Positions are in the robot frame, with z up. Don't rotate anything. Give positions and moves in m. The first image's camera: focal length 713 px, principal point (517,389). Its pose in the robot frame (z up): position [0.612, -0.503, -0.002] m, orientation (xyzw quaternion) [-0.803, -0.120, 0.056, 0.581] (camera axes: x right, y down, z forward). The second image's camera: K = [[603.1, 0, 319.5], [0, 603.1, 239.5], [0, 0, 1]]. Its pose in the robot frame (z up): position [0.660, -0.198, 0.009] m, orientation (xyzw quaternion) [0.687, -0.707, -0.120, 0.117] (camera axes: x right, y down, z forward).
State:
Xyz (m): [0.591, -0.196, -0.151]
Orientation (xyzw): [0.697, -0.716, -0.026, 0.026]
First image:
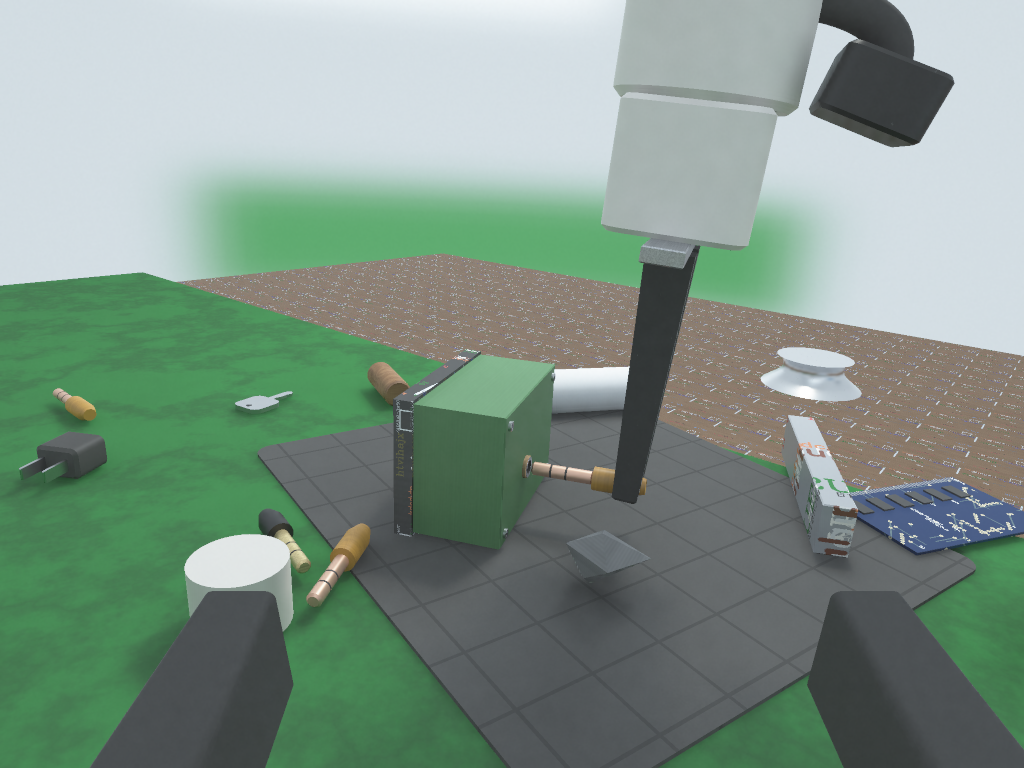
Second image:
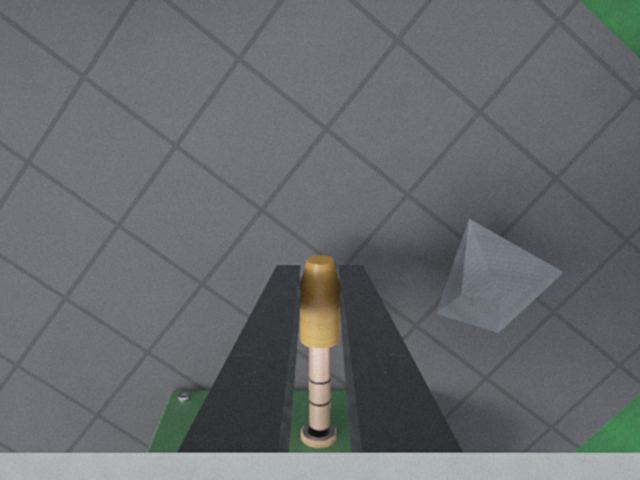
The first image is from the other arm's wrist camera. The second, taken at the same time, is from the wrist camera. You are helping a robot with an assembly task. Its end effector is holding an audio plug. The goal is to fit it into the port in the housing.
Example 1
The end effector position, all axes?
[0.591, -0.196, -0.151]
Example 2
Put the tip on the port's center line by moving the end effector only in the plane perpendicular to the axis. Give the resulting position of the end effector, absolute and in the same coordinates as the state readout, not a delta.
[0.591, -0.196, -0.151]
